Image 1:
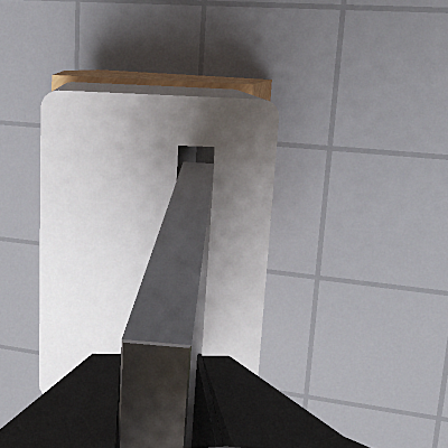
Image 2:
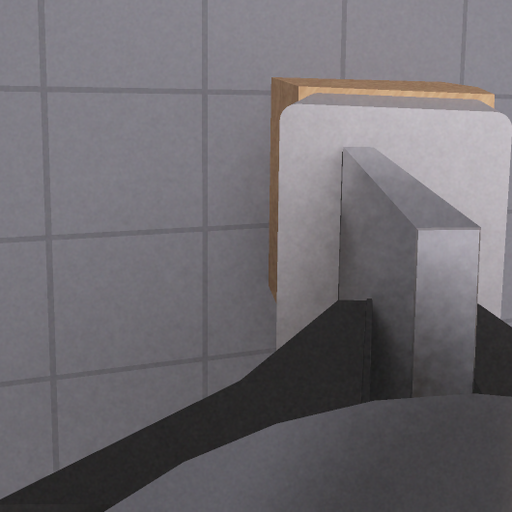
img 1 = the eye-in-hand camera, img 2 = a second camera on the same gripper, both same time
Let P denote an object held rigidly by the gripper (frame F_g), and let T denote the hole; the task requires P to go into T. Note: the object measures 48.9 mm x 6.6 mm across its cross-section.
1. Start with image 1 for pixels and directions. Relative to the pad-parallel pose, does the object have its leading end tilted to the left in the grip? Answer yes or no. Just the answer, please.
no

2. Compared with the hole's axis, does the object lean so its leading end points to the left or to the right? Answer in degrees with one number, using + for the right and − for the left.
10

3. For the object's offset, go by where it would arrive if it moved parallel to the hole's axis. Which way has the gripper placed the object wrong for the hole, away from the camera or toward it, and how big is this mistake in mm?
Away from the camera, 2.2 mm.

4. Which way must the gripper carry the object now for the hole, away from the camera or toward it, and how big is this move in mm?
Toward the camera, 2.2 mm.
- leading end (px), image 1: (192, 269)
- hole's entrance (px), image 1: (190, 256)
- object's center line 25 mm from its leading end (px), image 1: (184, 318)
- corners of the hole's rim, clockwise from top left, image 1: (178, 145), (214, 146), (201, 359), (167, 359)
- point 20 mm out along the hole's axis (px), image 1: (201, 287)
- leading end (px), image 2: (355, 256)
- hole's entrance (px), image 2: (356, 262)
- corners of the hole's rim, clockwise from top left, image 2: (342, 151), (378, 153), (370, 367), (335, 366)
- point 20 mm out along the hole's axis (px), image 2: (350, 294)
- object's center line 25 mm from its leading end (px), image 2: (369, 291)
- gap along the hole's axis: 2.8 mm
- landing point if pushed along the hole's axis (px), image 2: (355, 252)
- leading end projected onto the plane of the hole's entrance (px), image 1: (191, 265)

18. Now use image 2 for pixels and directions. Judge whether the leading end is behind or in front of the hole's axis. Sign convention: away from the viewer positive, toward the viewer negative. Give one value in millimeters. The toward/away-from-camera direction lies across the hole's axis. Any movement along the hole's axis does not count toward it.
-2.1
